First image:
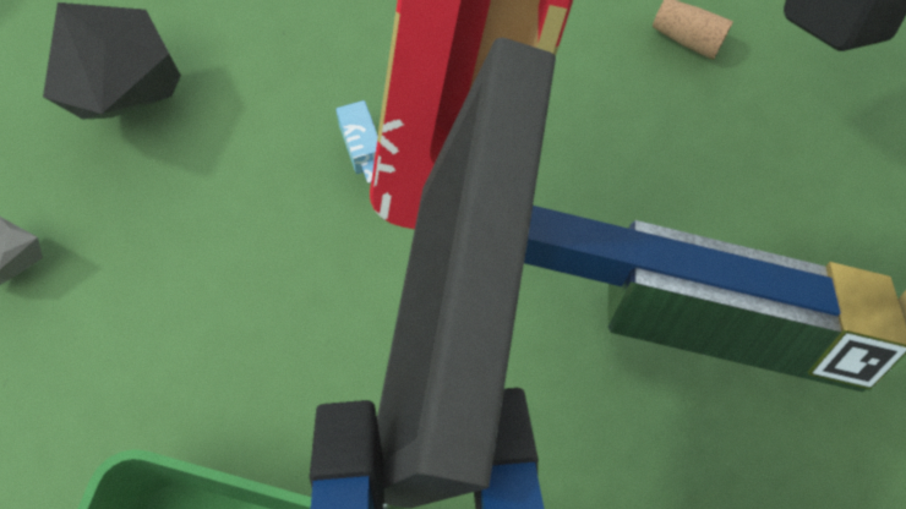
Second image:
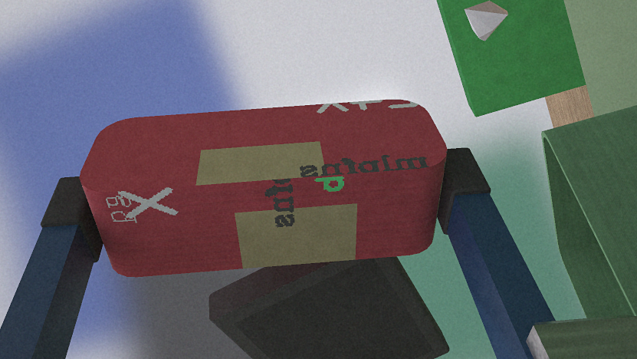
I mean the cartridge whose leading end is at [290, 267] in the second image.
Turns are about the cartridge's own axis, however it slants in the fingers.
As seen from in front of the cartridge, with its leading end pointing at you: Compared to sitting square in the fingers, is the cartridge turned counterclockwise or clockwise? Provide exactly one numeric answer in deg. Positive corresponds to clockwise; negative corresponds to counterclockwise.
-15
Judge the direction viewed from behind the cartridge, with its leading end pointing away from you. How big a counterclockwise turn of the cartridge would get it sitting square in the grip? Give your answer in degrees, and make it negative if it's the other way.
15
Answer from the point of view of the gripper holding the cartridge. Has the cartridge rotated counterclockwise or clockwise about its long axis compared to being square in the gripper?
Clockwise
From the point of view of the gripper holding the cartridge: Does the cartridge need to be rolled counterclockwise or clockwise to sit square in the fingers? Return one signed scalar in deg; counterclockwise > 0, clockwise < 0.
15
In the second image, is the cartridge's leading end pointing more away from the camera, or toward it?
Toward
